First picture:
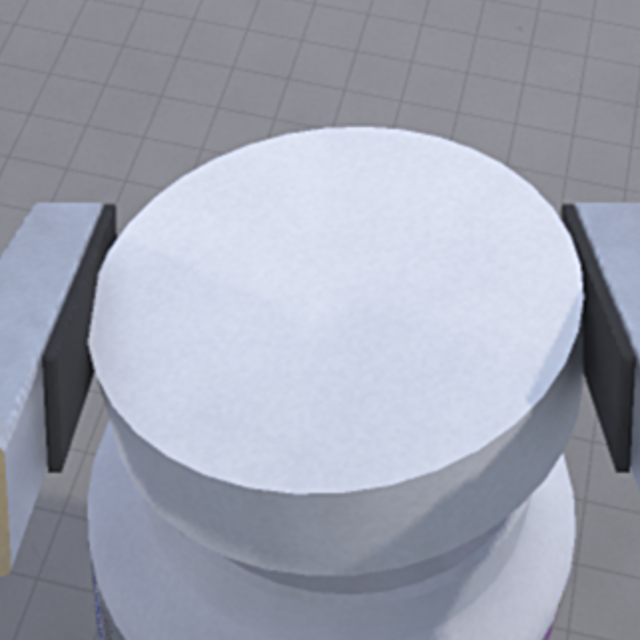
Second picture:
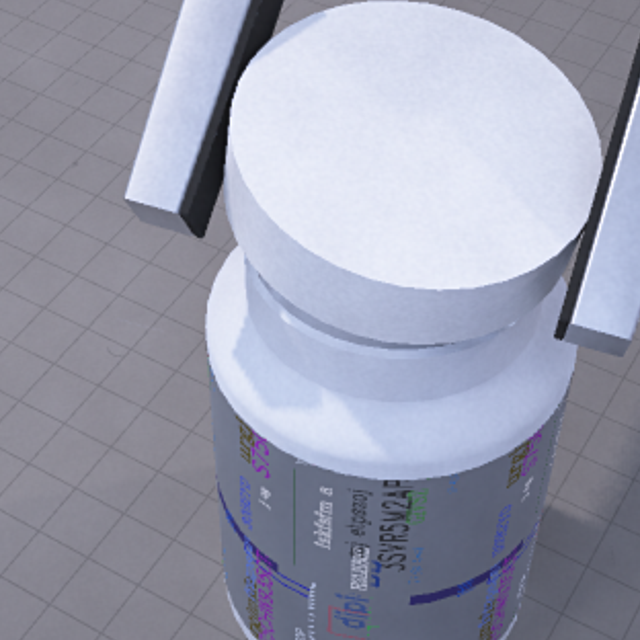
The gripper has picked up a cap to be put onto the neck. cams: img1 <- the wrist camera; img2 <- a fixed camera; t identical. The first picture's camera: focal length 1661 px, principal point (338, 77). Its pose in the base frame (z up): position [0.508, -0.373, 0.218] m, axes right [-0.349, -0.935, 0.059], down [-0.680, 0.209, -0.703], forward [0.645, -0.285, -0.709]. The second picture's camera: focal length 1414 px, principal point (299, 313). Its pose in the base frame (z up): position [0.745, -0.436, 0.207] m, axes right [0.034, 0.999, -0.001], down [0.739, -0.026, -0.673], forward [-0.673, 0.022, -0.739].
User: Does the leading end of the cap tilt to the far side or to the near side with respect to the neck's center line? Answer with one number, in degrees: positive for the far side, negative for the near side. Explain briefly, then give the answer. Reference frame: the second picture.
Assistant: Leading end at (400, 195)
10 mm back along its center line: (413, 149)
If it were straight, that would be at (404, 141)
The difference has a component of 6.6 px to the near side
At about 4.89 px/mm, that's 6.6 / 4.89 = 1.3 mm
Its rear end leans asin(1.3 / 10) = 7° that way, so its leading end points to the far side
So: +7
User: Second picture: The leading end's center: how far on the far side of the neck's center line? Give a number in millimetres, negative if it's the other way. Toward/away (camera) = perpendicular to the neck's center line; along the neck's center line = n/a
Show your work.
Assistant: The second picture: leading end at (400, 195), neck at (396, 238)
The first picture: leading end at (345, 373), neck at (341, 415)
Let g be the gap along the axis, d the offset away from the second picture's camera, and s the offset to the right in the second picture
s ≈ 0.2 mm
In the second picture it looks 6.1 mm out along the axis: 0.71 g + 0.7 d = 6.1
In the first picture it looks 4.3 mm out along the axis: 0.55 g - 0.79 d - 0.26 s = 4.3
Solving: g = 8.3 mm, d = 0.3 mm
So: +0.3
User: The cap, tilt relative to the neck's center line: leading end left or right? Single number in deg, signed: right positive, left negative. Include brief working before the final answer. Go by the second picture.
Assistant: Leading end at (400, 195)
10 mm back along its center line: (413, 149)
If it were straight, that would be at (404, 141)
The difference has a component of 9.5 px right
At about 7.45 px/mm, that's 9.5 / 7.45 = 1.3 mm
Its rear end leans asin(1.3 / 10) = 7° that way, so its leading end points left
So: -7
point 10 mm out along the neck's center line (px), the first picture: (347, 362)
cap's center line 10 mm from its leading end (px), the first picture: (336, 309)
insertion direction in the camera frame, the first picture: [-0.06, 0.70, 0.71]
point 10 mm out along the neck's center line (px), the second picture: (400, 187)
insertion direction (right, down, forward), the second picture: [0.00, 0.67, 0.74]
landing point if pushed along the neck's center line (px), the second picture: (397, 237)
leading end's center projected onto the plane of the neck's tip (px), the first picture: (340, 417)
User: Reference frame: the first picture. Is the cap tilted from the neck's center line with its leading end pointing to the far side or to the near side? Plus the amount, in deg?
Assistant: 5° to the near side
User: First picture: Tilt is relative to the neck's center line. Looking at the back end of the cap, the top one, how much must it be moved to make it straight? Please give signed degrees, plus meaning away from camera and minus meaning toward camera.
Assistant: -5°
